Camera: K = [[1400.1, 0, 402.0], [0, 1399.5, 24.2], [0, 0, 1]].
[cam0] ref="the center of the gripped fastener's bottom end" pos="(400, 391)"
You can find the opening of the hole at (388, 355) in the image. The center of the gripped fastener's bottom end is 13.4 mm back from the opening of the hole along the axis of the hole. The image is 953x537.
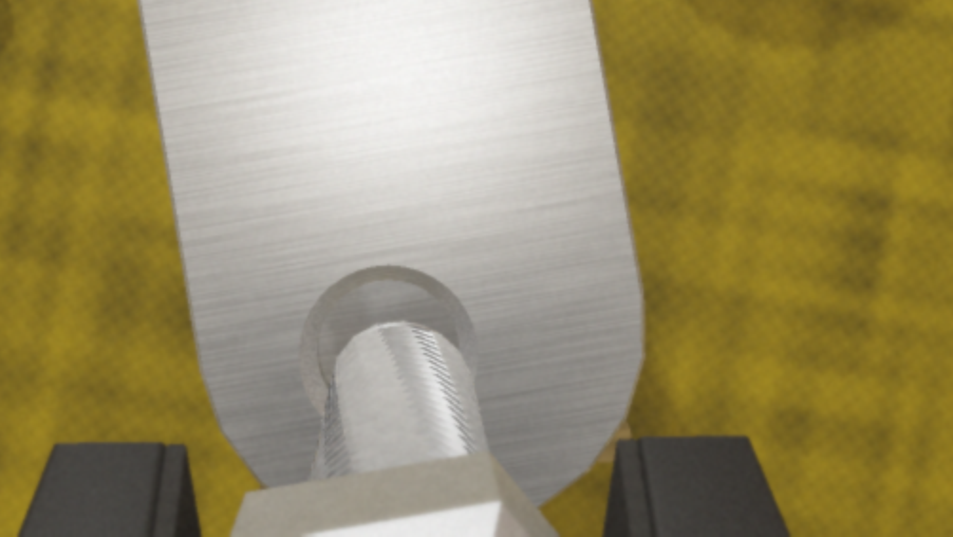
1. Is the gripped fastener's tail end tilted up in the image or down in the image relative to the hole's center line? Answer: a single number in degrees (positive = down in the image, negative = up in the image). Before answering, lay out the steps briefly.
Tip at (400, 391)
30 mm back along its center line: (402, 508)
If it were straight, that would be at (402, 508)
The difference has a component of 0.0 px down in the image
At about 16.6 px/mm, that's 0.0 / 16.6 = 0.0 mm
Its tail end leans asin(0.0 / 30) = 0° that way
So: 0
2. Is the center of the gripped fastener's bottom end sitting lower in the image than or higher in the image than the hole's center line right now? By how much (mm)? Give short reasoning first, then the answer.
Tip at (400, 391), hole at (388, 355)
Gap along the axis ≈ 13.4 mm
Pushed straight in, it lands at (400, 356)
Its miss has a component of 1.2 px down in the image
Scale that way ≈ 10.96 px/mm
Offset = 1.2 / 10.96 = 0.1 mm
So: lower, 0.1 mm
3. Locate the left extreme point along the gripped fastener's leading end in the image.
(331, 391)
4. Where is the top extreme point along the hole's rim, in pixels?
(388, 283)
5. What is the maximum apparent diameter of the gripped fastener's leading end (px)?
141 px
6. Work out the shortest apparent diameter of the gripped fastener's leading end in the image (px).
139 px
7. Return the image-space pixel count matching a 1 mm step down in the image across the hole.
11.0
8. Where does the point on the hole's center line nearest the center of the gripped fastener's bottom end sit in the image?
(387, 389)
